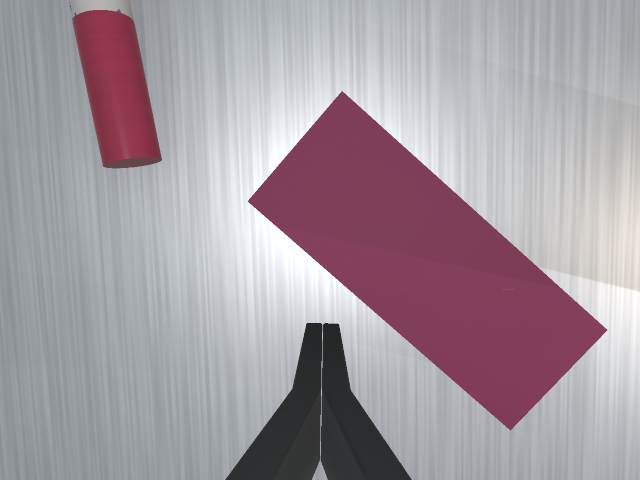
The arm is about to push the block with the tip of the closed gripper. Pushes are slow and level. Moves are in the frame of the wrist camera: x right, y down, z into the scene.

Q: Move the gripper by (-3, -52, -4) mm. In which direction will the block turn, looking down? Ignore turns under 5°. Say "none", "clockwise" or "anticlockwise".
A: clockwise

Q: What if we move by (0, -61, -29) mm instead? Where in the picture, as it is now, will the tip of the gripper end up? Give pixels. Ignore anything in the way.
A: (322, 138)

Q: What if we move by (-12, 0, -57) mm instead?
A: (257, 447)

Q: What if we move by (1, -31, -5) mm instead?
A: (326, 257)

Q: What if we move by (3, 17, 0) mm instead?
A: (332, 409)
